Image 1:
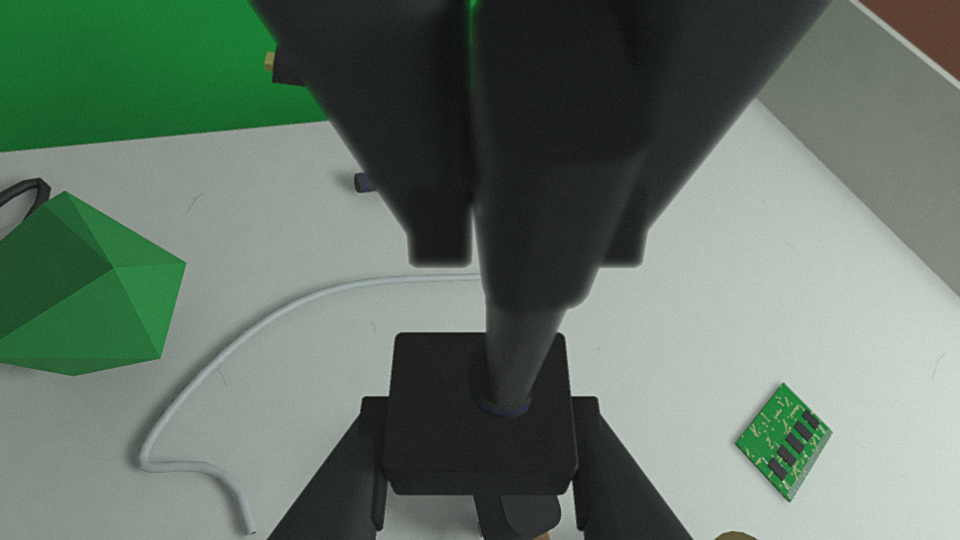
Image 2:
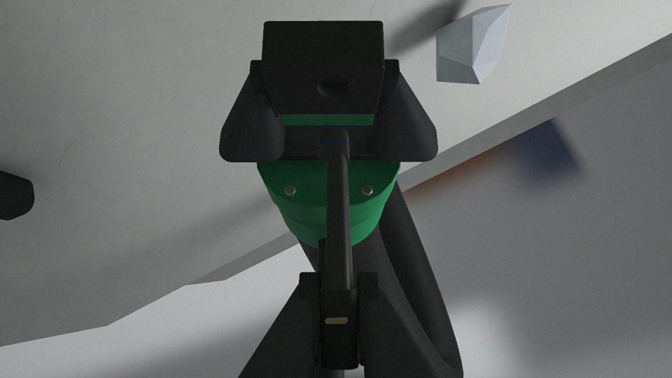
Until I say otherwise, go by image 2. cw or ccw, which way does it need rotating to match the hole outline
cw
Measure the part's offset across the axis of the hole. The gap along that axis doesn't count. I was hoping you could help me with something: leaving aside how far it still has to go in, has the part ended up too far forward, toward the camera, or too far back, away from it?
back
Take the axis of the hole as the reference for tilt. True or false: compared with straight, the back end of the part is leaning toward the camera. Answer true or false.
false
